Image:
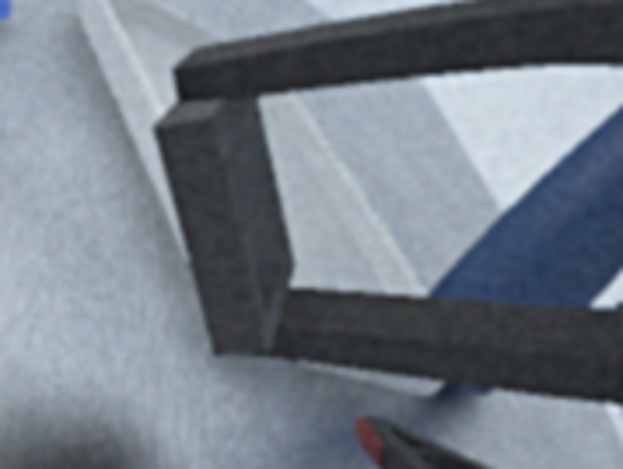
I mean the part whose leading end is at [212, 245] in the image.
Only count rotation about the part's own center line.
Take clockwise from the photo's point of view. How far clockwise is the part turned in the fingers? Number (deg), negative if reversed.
-6

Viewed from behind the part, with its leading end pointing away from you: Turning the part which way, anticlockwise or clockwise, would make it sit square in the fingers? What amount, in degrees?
6° anticlockwise
